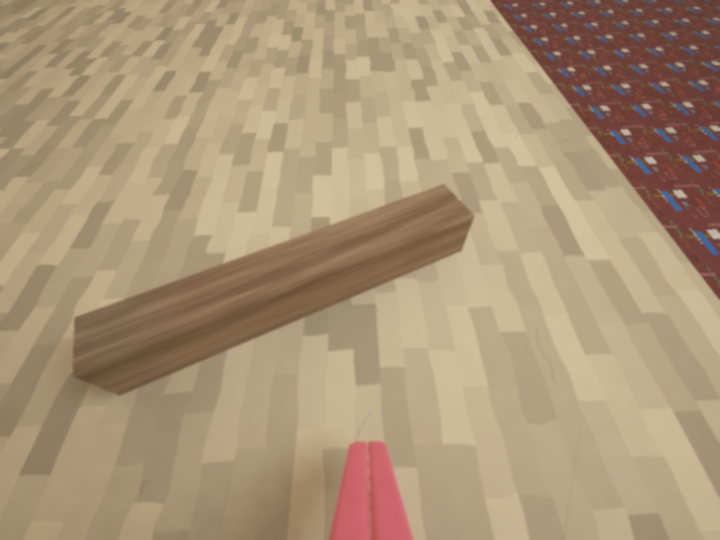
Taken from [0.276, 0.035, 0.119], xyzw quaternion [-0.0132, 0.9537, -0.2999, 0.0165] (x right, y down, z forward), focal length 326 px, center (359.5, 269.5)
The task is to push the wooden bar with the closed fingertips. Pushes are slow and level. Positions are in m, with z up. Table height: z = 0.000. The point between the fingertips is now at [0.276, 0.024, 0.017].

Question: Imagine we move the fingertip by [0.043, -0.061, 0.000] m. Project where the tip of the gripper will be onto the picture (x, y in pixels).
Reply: [260, 265]

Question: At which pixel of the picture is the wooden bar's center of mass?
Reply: [298, 278]

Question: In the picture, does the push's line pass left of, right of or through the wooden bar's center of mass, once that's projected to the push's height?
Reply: Left of it

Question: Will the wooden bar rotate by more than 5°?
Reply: Yes
